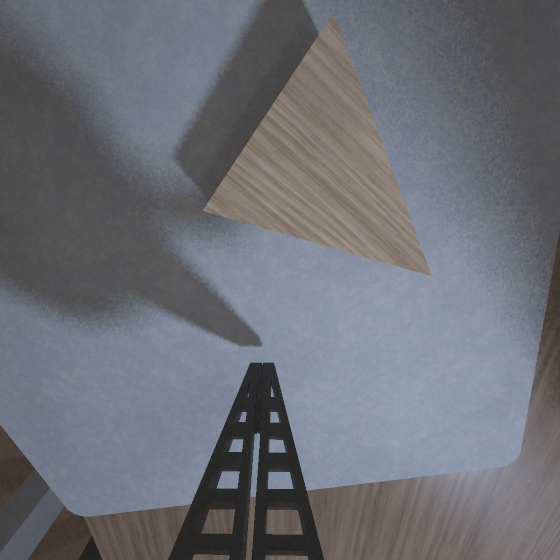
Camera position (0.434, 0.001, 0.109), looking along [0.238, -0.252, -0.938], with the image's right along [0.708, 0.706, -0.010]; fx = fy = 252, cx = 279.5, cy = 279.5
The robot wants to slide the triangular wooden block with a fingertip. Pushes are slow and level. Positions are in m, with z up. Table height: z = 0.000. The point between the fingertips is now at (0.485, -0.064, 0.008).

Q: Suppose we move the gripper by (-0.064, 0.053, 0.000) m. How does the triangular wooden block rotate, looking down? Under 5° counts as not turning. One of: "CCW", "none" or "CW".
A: CW

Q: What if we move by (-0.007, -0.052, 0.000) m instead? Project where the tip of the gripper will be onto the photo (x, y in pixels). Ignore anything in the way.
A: (186, 413)

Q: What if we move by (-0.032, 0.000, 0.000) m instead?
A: (211, 324)
